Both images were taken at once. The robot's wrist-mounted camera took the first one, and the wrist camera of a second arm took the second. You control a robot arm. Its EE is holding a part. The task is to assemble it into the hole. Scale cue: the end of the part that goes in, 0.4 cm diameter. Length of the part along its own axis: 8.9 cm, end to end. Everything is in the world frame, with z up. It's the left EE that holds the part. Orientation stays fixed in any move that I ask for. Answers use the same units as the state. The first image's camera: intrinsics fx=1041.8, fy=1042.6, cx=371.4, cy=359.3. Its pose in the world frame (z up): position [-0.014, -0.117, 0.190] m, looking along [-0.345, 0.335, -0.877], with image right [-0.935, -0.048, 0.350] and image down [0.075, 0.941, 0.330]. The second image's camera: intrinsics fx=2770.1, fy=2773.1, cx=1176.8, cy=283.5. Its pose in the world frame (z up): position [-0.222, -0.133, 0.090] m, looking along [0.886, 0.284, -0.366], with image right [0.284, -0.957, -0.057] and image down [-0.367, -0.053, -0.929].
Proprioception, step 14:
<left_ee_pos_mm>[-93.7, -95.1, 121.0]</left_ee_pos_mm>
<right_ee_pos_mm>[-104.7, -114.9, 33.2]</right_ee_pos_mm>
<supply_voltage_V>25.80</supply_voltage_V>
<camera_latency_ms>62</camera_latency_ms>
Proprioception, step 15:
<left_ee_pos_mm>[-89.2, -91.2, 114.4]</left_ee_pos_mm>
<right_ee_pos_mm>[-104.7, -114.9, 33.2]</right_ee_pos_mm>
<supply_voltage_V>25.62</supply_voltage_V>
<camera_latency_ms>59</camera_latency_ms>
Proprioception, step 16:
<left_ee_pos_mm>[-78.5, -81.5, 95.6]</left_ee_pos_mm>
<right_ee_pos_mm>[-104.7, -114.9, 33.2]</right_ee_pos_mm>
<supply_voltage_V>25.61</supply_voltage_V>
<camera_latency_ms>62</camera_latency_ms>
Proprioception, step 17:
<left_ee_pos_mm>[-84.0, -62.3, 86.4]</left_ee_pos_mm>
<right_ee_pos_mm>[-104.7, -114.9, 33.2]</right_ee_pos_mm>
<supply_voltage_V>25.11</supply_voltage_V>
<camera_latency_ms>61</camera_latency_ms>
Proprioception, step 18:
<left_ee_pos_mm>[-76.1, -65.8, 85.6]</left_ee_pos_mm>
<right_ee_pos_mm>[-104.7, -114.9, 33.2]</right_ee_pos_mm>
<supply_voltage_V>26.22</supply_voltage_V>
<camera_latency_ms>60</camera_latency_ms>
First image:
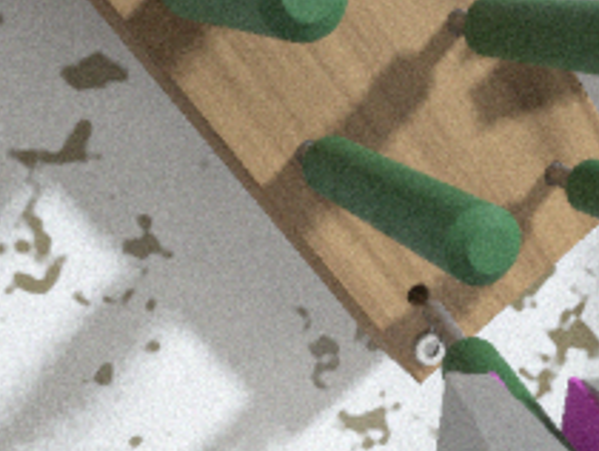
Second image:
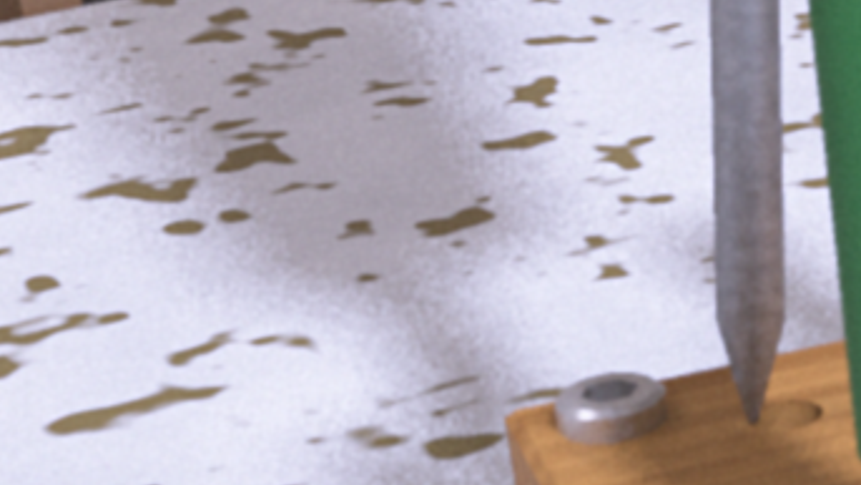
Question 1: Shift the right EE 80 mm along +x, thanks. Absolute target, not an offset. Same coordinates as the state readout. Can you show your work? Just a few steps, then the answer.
Now at [-104.7, -114.9, 33.2]
Move by [80.0, 0.0, 0.0]
x: -104.7 + 80.0 = -24.7
y: -114.9 + 0.0 = -114.9
z: 33.2 + 0.0 = 33.2
Answer: [-24.7, -114.9, 33.2]

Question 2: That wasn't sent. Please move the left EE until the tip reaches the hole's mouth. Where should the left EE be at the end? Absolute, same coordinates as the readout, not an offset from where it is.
[-74.4, -67.1, 85.4]

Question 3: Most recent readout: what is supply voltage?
26.22 V
